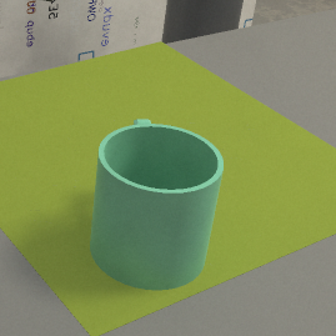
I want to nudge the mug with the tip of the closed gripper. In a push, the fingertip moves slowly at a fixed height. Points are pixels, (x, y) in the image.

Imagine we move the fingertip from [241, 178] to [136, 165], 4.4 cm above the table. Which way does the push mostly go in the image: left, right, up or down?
left

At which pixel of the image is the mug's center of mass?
[150, 207]

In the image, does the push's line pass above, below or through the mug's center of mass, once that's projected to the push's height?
Above it

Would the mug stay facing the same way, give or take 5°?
No.
